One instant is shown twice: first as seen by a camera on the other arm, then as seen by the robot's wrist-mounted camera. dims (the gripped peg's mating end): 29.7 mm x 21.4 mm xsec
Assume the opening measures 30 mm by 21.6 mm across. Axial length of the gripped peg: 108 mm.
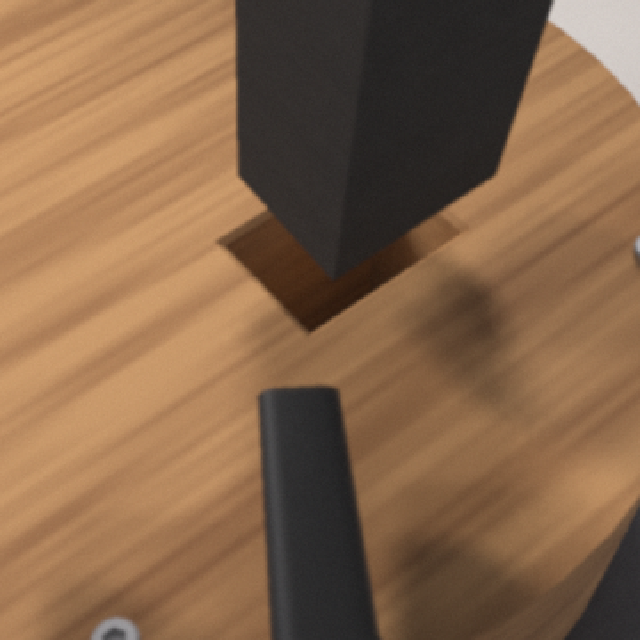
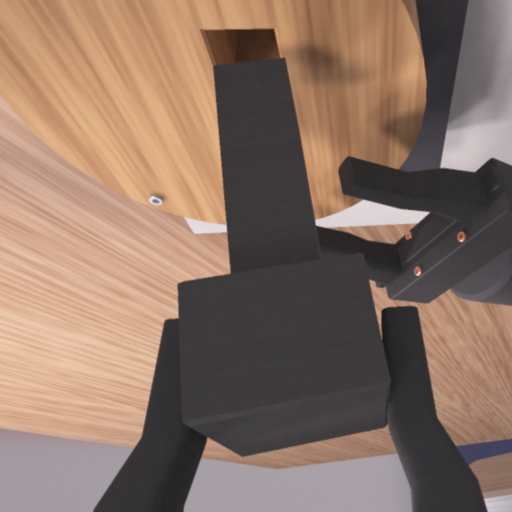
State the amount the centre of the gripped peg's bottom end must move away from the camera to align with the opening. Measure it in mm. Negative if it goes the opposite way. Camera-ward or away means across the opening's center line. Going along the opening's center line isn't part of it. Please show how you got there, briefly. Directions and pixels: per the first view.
The first view: tip at [368, 175], opening at [343, 235]
The second view: tip at [260, 102], opening at [251, 73]
Let g be the gap along the axis, d the offset away from the first view's camera, and s the offset to the right in the first view
s ≈ 3.7 mm
In the first view it looks 8.2 mm out along the axis: 0.65 g + 0.76 d - 0.01 s = 8.2
In the second view it looks 7.9 mm out along the axis: 0.64 g - 0.3 d - 0.71 s = 7.9
Solving: g = 15.4 mm, d = -2.3 mm
Answer: 2.3
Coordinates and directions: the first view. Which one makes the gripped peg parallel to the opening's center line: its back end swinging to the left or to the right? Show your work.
Tip at [368, 175]
20 mm back along its center line: [384, 73]
If it were straight, that would be at [369, 61]
The difference has a component of 14.6 px to the right
At about 8.08 px/mm, that's 14.6 / 8.08 = 1.8 mm
Its back end leans asin(1.8 / 20) = 5° that way, so its tip points to the left
Answer: Left
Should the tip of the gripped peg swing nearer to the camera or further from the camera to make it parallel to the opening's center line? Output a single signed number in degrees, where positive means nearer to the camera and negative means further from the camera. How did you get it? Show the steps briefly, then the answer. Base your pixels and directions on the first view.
If it were straight, the gripped peg would be seen about 44° from end-on
It's seen about 39° from end-on
Its back end leans 44 - 39 = 5° nearer to the camera, so its tip points further from the camera
Answer: 5
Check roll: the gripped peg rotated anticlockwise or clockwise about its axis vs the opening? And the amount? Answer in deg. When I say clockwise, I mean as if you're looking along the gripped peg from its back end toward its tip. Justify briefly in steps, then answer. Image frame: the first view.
Across its tip, its midline runs from [320, 126] to [417, 226]
Matched to the opening, that would run from [320, 126] to [417, 226]
So it's rolled about 0°
Answer: 0 deg
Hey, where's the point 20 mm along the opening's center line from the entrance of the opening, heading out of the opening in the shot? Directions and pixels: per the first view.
[341, 139]
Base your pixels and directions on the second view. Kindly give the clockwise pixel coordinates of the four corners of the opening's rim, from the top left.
[203, 32], [274, 30], [290, 108], [231, 109]
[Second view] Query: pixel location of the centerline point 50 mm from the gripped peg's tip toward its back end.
[277, 227]
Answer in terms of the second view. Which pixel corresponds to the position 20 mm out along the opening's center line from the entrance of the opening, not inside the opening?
[248, 117]
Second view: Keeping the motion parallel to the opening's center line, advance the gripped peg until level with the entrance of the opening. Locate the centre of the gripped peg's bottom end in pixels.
[262, 69]
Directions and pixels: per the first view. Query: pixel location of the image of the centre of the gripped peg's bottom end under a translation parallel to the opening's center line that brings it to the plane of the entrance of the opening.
[366, 246]
